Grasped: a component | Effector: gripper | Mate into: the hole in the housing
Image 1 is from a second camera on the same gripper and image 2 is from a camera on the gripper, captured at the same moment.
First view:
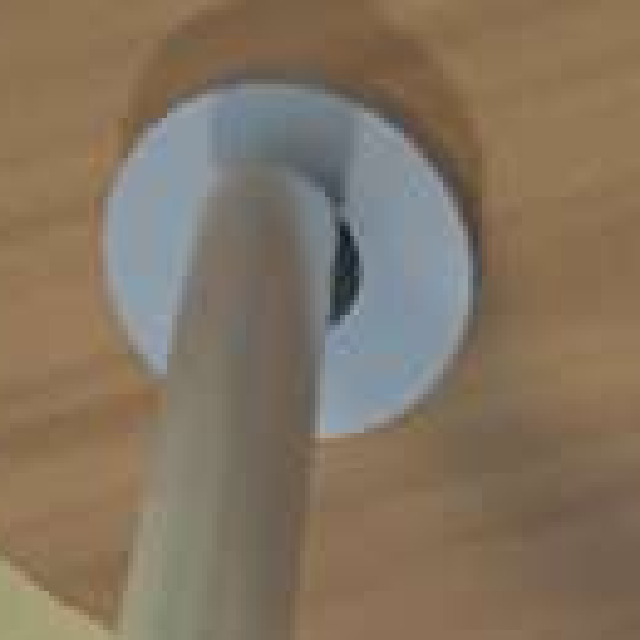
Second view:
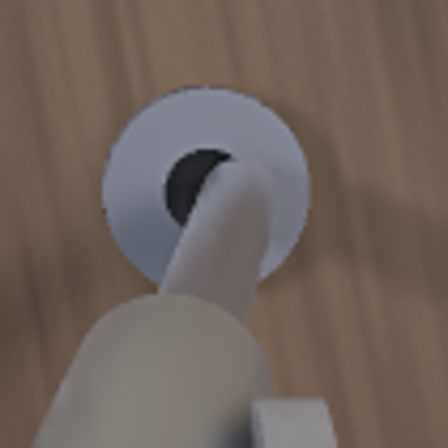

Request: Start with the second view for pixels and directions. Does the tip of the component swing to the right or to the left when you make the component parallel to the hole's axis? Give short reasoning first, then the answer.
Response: Tip at (241, 195)
50 mm back along its center line: (162, 422)
If it were straight, that would be at (331, 320)
The difference has a component of 165.9 px to the left
At about 14.54 px/mm, that's 165.9 / 14.54 = 11.4 mm
Its tail end leans asin(11.4 / 50) = 13° that way, so its tip points to the right
Final answer: left

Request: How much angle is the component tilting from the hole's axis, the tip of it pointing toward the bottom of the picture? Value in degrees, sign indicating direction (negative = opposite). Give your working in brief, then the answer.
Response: Tip at (241, 195)
50 mm back along its center line: (162, 422)
If it were straight, that would be at (331, 320)
The difference has a component of 106.3 px toward the bottom of the picture
At about 14.76 px/mm, that's 106.3 / 14.76 = 7.2 mm
Its tail end leans asin(7.2 / 50) = 8° that way, so its tip points toward the top of the picture
Final answer: -8

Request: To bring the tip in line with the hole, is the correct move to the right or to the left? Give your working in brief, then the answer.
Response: Tip at (241, 195), hole at (207, 192)
Gap along the axis ≈ 1.7 mm
Pushed straight in, it lands at (239, 192)
Its miss has a component of 31.8 px to the right
Scale that way ≈ 10.44 px/mm
Offset = 31.8 / 10.44 = 3.0 mm
Final answer: left

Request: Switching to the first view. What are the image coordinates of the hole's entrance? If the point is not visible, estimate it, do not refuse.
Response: (284, 263)

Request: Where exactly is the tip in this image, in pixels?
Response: (265, 220)

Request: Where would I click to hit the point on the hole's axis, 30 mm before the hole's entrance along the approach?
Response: (102, 517)

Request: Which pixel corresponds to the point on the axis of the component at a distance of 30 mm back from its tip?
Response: (211, 596)

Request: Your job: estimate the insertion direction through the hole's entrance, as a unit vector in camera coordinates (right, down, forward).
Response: [0.27, -0.27, 0.92]

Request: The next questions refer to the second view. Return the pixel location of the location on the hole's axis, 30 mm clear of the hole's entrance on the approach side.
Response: (246, 255)

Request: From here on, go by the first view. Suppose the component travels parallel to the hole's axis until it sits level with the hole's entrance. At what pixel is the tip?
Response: (274, 208)
